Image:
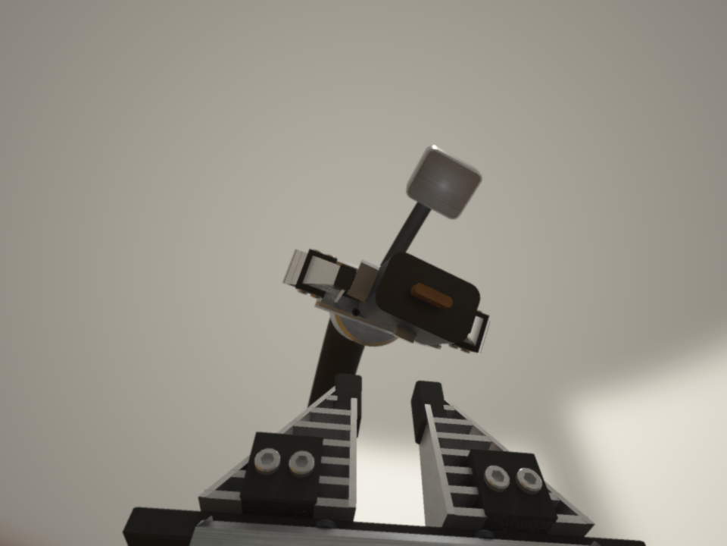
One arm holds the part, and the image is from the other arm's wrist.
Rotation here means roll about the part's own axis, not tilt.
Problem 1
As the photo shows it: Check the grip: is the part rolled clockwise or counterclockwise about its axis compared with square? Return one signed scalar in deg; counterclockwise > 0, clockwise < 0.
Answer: -4.6

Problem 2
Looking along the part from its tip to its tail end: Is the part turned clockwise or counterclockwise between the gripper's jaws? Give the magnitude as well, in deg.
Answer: clockwise, 4.6°

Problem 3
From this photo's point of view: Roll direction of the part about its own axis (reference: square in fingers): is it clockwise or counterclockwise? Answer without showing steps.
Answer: clockwise

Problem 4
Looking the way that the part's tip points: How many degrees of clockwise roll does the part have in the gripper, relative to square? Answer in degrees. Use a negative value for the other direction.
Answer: -4.6
